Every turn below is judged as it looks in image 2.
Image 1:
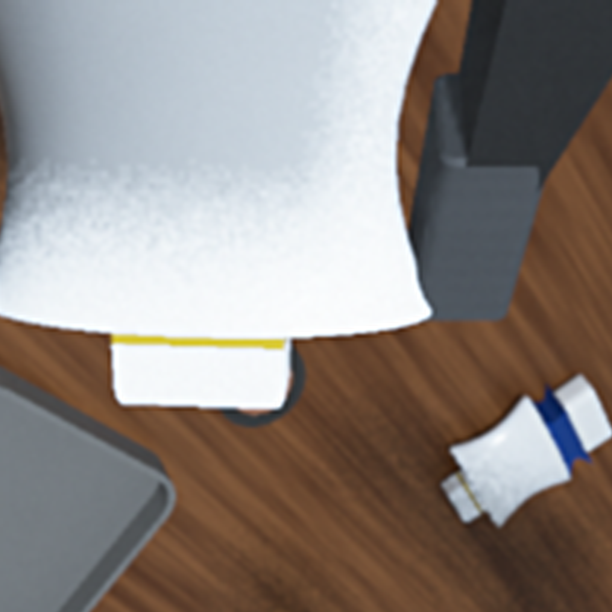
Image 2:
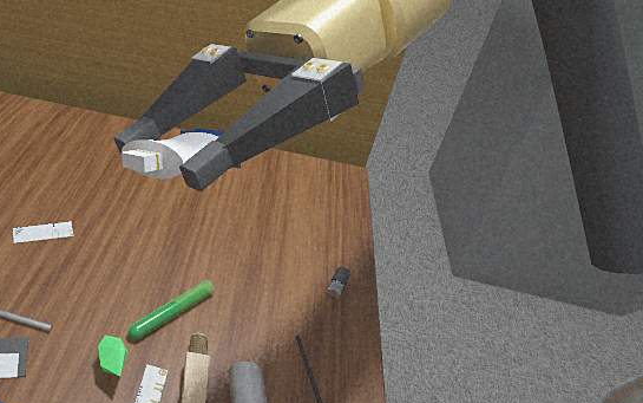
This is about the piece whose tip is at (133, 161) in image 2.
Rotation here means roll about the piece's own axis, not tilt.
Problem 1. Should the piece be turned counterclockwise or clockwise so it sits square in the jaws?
Clockwise
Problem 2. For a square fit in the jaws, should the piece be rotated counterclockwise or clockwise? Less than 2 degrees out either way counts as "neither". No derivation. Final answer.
Clockwise
